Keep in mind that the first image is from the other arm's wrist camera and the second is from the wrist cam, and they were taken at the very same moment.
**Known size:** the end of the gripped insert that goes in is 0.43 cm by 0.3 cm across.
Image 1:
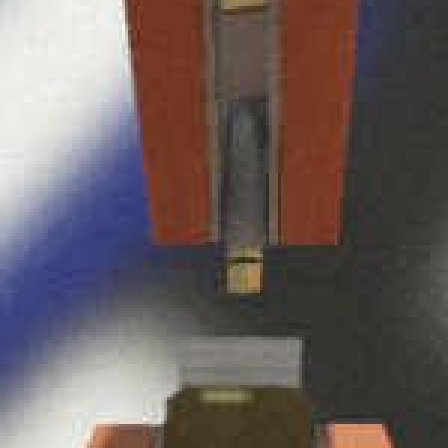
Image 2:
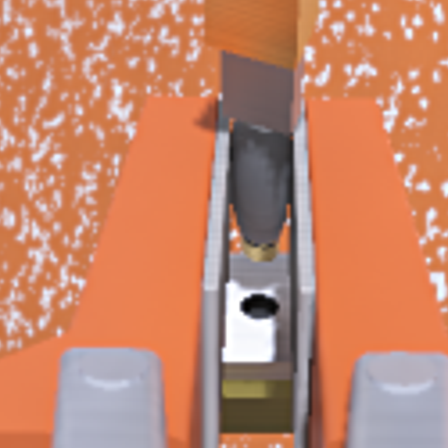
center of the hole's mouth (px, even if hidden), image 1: [242, 344]
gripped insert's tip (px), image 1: [244, 289]
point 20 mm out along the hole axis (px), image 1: [244, 190]
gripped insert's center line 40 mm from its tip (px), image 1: [250, 12]
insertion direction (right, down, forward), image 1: [-0.02, 1.00, -0.04]
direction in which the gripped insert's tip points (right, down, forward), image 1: [-0.02, 0.99, -0.14]
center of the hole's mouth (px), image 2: [259, 306]
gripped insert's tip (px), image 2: [259, 250]
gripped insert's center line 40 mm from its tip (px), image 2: [263, 23]
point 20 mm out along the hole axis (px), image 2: [259, 232]
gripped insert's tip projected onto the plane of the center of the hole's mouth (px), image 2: [259, 277]
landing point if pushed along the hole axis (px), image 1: [243, 348]
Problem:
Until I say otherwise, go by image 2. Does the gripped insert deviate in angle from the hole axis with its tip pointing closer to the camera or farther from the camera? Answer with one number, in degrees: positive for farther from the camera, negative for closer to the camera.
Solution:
-6
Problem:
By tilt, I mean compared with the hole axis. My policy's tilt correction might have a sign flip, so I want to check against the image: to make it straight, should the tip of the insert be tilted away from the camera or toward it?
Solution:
The tip should be tilted away from the camera.
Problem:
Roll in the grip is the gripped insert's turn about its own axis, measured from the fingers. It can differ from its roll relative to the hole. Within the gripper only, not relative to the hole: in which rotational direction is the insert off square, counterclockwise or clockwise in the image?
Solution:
Clockwise
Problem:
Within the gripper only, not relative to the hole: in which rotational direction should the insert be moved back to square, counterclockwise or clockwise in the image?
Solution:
Counterclockwise
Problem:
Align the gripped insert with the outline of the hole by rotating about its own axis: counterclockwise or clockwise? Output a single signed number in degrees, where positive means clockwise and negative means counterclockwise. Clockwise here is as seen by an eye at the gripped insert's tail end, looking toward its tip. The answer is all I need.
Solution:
-18
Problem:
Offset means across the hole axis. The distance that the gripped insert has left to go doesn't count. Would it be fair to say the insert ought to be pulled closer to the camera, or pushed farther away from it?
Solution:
pulled
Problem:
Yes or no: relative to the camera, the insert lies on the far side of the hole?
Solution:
Yes
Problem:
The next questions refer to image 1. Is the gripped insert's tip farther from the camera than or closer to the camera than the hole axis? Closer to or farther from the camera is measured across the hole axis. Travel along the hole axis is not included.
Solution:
farther
